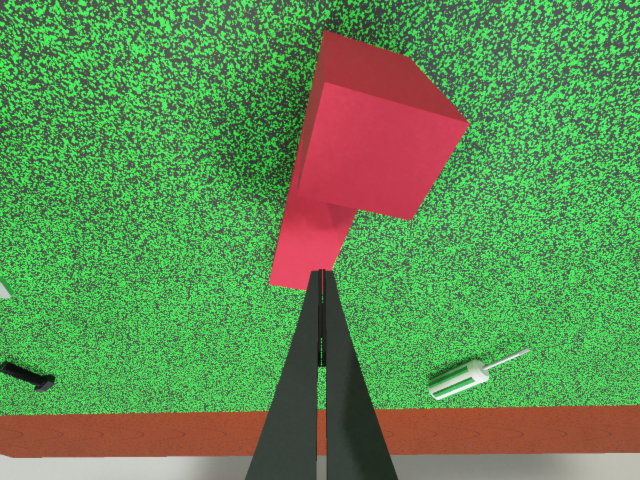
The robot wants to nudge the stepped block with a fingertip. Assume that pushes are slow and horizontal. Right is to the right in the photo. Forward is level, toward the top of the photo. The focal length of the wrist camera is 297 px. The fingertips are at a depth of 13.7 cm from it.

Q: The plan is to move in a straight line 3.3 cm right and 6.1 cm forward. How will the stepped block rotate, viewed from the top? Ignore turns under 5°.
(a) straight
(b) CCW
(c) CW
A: b
